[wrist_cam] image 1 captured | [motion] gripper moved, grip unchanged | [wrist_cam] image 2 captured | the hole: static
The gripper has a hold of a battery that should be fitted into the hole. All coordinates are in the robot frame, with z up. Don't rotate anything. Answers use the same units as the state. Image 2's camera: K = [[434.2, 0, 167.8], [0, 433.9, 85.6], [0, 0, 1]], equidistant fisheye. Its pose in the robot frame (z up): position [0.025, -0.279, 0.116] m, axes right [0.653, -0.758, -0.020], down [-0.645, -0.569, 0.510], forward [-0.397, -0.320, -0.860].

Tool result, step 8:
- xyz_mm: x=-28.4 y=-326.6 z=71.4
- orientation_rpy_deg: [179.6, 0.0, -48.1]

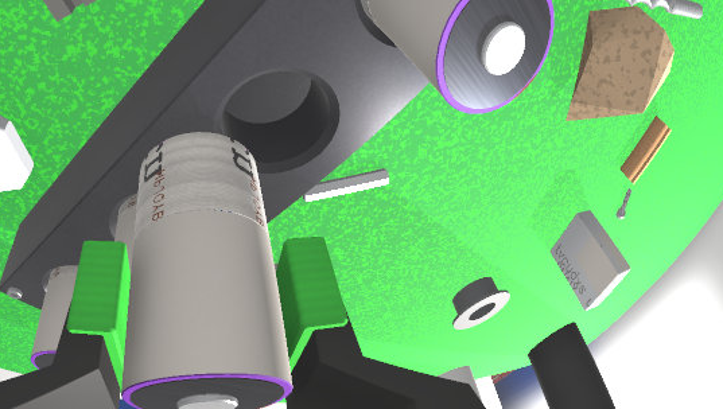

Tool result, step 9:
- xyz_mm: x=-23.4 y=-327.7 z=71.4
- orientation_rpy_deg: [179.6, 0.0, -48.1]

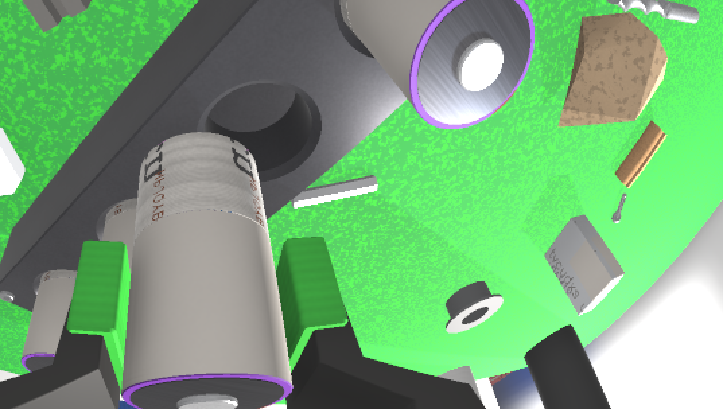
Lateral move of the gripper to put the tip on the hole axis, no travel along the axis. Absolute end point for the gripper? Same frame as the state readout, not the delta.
x=-10.8 y=-336.5 z=71.4

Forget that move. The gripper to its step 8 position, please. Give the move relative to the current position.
x=-5.0 y=1.1 z=0.0

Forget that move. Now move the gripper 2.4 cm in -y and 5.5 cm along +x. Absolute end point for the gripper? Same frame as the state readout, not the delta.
x=31.6 y=-351.7 z=71.4

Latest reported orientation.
[179.6, 0.0, -48.1]
